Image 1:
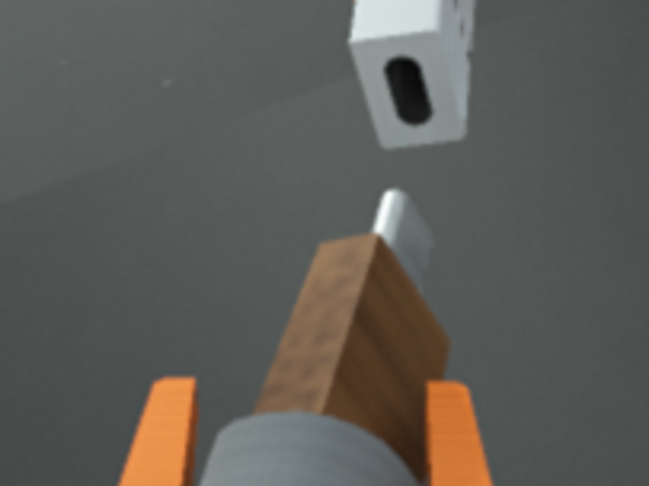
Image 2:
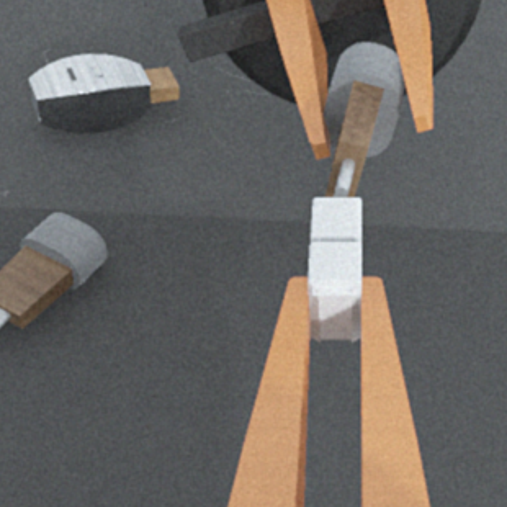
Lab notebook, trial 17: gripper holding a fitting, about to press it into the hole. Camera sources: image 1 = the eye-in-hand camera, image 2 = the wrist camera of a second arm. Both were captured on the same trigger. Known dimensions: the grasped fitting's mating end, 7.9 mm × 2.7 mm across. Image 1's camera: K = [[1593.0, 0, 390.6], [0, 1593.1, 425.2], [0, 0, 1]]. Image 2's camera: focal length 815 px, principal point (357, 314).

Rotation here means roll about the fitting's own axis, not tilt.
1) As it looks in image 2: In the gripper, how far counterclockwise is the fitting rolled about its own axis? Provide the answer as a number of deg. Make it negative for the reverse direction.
-28.3
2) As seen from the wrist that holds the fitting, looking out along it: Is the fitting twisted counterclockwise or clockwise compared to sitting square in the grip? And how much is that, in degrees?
Counterclockwise, 28.3°
